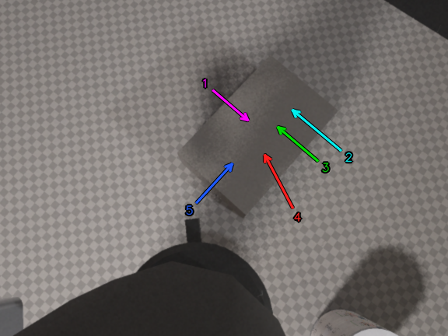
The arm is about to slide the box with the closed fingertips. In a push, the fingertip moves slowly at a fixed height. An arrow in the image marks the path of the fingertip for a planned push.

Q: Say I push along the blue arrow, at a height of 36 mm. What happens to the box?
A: It slides along with almost no turn.
